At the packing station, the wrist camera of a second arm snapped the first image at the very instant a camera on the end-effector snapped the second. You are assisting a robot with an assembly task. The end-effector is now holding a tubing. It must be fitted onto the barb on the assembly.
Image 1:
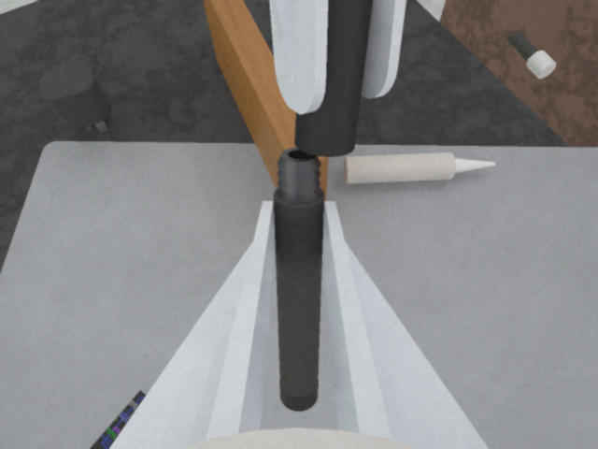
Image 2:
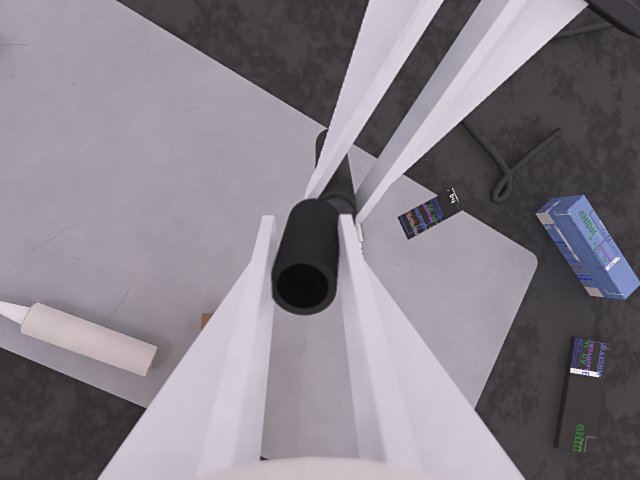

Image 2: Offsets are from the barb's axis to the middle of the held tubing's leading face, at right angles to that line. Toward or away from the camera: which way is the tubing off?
Toward the camera
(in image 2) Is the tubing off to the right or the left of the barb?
It's off to the left.
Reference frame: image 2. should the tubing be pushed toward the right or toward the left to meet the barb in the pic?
toward the right
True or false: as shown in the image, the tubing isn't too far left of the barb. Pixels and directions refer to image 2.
False
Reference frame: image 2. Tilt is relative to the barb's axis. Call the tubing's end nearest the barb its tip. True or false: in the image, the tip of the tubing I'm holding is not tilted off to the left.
True
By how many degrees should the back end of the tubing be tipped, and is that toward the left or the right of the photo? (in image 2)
4°, toward the right.
